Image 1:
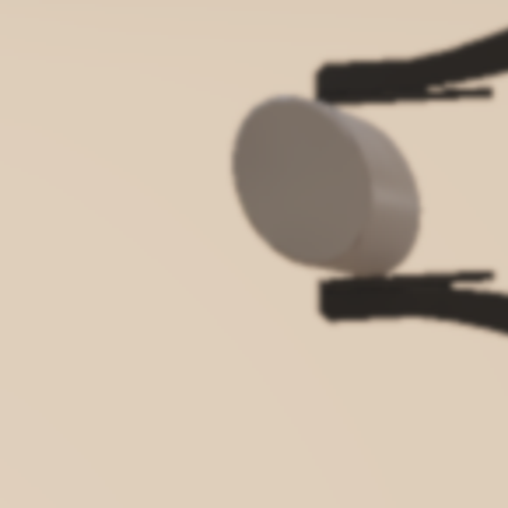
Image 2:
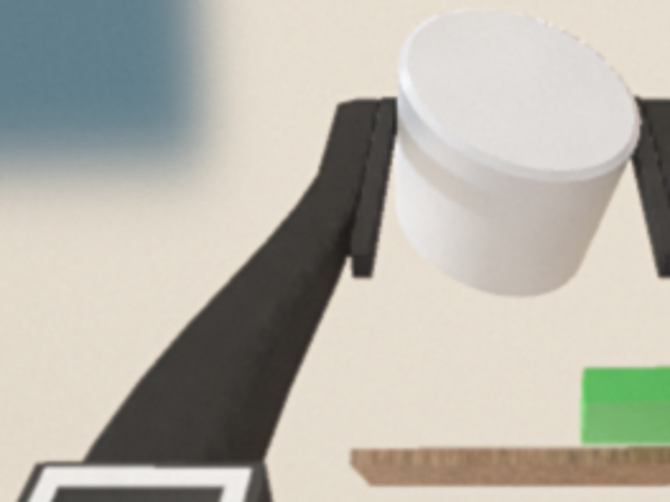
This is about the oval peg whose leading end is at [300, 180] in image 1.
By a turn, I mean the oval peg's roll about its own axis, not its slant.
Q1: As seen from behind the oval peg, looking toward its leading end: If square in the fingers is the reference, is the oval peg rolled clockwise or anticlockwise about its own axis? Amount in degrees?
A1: clockwise, 27.5°
